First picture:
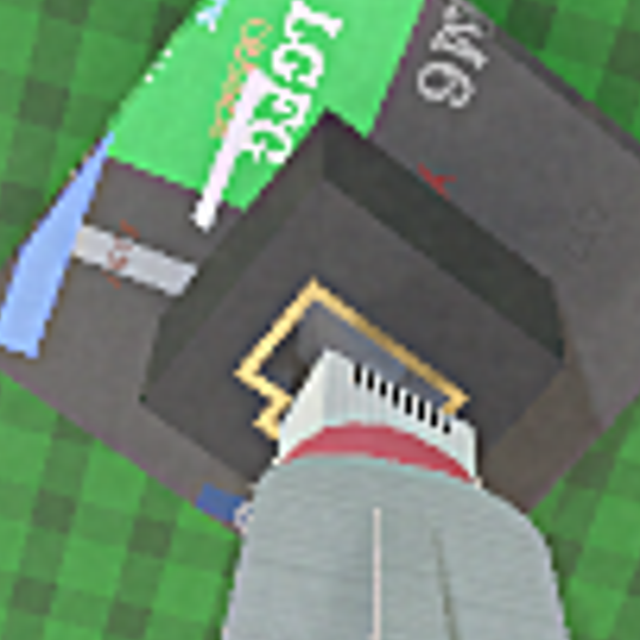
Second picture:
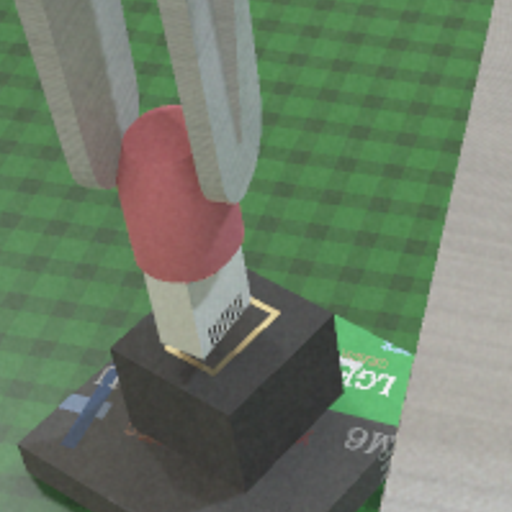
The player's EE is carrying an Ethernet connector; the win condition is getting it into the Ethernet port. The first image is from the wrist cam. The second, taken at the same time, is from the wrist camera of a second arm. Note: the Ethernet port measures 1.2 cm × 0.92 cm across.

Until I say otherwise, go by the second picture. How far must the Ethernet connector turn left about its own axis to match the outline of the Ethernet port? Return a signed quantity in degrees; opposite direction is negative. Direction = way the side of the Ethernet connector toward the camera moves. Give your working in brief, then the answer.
Across its tip, its midline runs from [179, 312] to [235, 333]
Matched to the Ethernet port, that would run from [182, 309] to [232, 336]
So it's rolled about 8° right
Final answer: +8
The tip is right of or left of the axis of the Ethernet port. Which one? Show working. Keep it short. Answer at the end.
Tip at [207, 322], Ethernet port at [223, 330]
Gap along the axis ≈ 3.7 mm
Pushed straight in, it lands at [211, 341]
Its miss has a component of 13.8 px left
Scale that way ≈ 7.53 px/mm
Offset = 13.8 / 7.53 = 1.8 mm
Final answer: Left
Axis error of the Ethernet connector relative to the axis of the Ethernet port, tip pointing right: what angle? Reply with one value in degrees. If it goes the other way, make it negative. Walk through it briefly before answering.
Tip at [207, 322]
30 mm back along its center line: [171, 158]
If it were straight, that would be at [171, 158]
The difference has a component of 0.3 px left
At about 8.48 px/mm, that's 0.3 / 8.48 = 0.0 mm
Its back end leans asin(0.0 / 30) = 0° that way
Final answer: 0
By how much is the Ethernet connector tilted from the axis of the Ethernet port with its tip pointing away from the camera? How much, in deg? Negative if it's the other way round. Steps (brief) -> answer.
If it were straight, the Ethernet connector would be seen about 43° from end-on
It's seen about 43° from end-on
Its back end leans 43 - 43 = 0°
Final answer: 0
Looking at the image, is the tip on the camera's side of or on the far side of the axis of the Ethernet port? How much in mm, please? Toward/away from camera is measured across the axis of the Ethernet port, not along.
1.4 mm to the camera's side
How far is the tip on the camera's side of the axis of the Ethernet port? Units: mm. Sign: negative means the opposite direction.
+1.4
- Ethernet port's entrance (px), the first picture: [352, 384]
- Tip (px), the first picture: [376, 425]
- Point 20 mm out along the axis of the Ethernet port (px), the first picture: [347, 503]
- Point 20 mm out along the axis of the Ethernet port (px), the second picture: [201, 227]
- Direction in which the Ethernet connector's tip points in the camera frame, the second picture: [-0.02, 0.68, 0.73]
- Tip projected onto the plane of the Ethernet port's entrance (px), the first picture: [377, 404]
